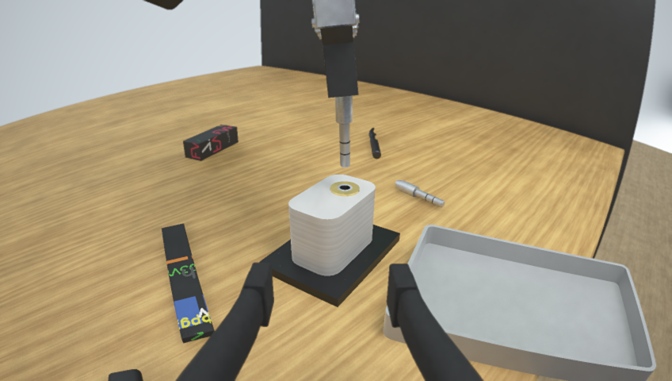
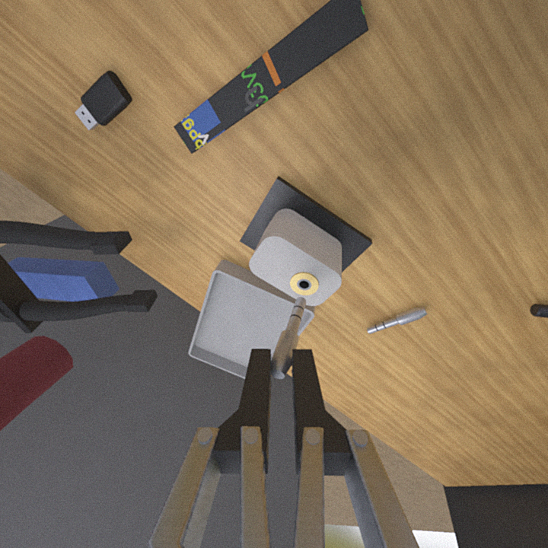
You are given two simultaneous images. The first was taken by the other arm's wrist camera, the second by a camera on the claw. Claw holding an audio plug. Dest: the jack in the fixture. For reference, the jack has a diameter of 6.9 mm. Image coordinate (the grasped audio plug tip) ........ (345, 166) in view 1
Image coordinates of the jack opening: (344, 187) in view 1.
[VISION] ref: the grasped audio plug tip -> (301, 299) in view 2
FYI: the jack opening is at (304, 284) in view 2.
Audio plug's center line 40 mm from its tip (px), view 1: (343, 104)
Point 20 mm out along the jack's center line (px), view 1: (345, 158)
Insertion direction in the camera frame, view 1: [-0.01, 0.90, 0.44]
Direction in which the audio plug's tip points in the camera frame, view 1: [0.03, 0.86, 0.51]
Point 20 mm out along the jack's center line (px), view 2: (300, 306)
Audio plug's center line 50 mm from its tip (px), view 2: (279, 369)
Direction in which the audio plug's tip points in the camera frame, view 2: [0.29, -0.56, 0.78]
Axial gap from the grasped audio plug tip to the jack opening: 1.47 cm
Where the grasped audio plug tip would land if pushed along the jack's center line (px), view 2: (304, 284)
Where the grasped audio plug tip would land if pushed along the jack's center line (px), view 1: (344, 187)

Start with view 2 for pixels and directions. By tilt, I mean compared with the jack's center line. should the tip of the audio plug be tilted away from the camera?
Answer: no

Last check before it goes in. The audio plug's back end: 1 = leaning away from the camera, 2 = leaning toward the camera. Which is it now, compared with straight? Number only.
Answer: 2

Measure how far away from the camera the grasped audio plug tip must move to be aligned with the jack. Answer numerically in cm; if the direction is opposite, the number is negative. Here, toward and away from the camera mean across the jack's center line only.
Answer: 0.00

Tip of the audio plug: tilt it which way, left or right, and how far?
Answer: 5.0° to the left

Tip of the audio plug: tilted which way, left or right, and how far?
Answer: 5.0° to the right

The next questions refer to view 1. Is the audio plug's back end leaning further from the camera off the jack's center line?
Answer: No

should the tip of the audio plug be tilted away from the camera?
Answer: no

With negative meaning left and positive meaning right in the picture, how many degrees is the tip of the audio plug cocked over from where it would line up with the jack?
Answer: 2.2°
